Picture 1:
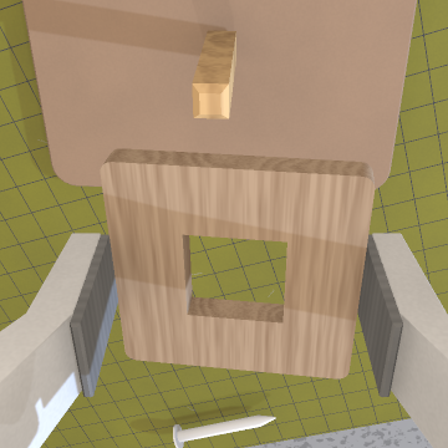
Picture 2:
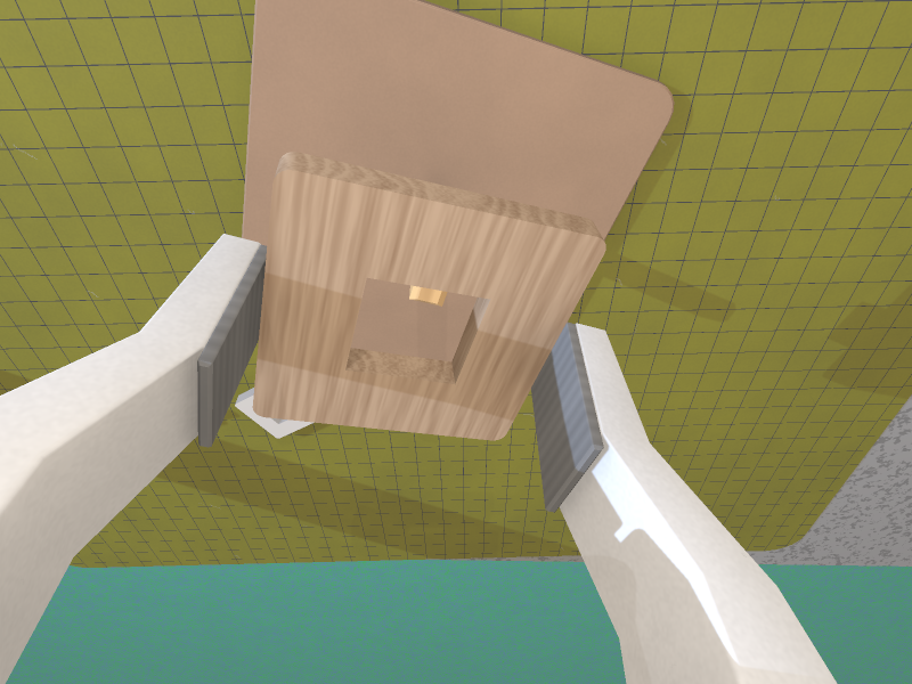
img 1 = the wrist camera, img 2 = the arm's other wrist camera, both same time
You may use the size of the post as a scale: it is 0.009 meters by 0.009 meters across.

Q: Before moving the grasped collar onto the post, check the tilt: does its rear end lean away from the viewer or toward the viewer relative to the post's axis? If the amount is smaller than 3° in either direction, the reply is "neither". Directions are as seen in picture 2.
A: neither

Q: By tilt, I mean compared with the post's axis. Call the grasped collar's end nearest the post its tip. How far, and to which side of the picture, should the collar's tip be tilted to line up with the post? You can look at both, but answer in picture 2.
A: 5° to the right

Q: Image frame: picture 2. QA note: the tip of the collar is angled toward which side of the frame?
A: Left

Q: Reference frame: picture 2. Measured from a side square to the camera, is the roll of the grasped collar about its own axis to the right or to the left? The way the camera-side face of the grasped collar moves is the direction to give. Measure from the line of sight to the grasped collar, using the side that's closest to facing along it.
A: right

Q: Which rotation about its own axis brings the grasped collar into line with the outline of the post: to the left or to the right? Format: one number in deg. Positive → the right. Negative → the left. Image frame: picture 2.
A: 0

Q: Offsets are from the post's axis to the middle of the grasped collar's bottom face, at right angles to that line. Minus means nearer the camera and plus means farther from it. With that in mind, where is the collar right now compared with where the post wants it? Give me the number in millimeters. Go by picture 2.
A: -22 mm

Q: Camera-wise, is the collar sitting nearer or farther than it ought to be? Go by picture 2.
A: nearer

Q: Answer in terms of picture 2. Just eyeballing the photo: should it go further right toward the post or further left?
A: It should go further right.

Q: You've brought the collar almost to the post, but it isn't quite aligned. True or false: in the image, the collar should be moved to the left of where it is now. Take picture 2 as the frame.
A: False
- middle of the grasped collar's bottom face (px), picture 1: (238, 262)
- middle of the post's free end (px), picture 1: (210, 104)
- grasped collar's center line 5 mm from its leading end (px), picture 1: (235, 277)
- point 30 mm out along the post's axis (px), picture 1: (199, 157)
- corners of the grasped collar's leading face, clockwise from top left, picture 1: (108, 147), (374, 161), (347, 360), (133, 340)
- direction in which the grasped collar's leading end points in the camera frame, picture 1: [0.13, -0.55, 0.83]
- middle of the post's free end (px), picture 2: (430, 293)
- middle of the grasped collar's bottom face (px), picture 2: (413, 313)
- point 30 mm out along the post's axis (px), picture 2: (427, 376)
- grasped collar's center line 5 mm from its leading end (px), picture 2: (414, 331)
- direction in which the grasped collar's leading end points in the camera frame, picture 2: [-0.11, -0.67, 0.74]
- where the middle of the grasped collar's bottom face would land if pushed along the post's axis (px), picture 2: (419, 214)
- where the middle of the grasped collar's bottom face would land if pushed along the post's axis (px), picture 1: (243, 181)

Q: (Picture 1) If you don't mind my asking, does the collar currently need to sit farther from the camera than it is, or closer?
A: closer

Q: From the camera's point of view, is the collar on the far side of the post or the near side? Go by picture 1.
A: The far side
